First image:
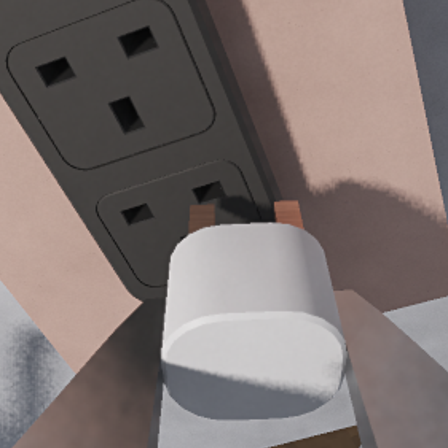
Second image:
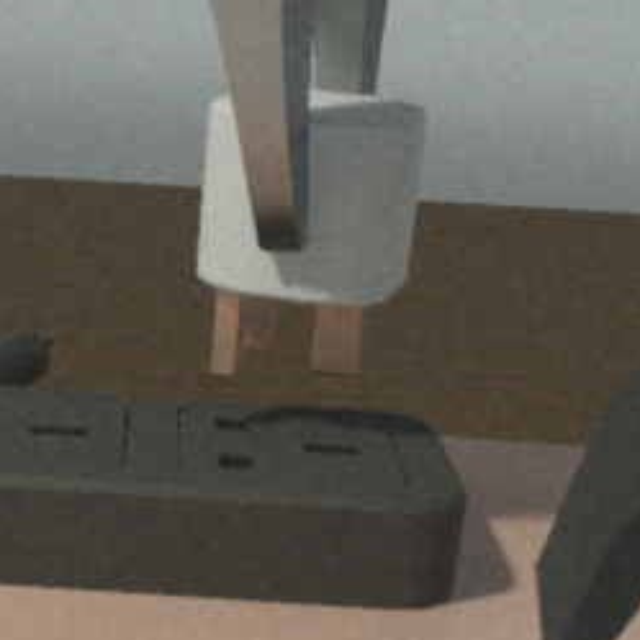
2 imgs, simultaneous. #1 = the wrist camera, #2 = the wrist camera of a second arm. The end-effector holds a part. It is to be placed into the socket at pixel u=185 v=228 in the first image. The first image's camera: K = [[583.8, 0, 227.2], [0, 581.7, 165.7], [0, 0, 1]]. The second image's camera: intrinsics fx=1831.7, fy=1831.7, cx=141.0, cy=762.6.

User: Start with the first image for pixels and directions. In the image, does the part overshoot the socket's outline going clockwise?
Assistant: Yes.

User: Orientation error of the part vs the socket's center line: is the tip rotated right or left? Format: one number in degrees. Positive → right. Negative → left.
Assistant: 0

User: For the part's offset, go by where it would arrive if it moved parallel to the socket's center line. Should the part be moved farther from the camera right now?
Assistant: Yes

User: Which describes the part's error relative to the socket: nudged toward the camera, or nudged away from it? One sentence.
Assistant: It's nudged toward the camera.

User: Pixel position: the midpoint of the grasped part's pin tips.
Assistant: (245, 235)

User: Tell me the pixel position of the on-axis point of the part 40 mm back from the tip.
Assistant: (253, 354)

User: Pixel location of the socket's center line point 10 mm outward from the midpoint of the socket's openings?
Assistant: (184, 251)

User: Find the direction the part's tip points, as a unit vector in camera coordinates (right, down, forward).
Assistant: [-0.02, -0.55, 0.84]

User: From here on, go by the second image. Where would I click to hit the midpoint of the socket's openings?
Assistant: (288, 445)

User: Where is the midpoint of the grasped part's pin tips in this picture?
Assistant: (293, 366)

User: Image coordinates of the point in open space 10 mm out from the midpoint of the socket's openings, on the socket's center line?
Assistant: (294, 388)

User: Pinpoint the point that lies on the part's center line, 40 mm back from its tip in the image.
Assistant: (317, 134)

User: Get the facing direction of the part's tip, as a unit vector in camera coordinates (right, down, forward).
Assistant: [-0.07, 0.89, 0.45]

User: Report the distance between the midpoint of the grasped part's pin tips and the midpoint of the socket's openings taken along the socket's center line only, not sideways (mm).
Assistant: 9.4 mm

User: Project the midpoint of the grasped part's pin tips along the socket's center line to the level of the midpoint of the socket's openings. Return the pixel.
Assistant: (288, 417)

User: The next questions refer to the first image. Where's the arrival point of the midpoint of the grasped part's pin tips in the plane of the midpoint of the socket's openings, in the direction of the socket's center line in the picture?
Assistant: (243, 214)

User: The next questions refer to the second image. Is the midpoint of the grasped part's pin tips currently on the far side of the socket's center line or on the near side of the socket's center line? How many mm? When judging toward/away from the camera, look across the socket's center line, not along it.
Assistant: Far side, 17.5 mm
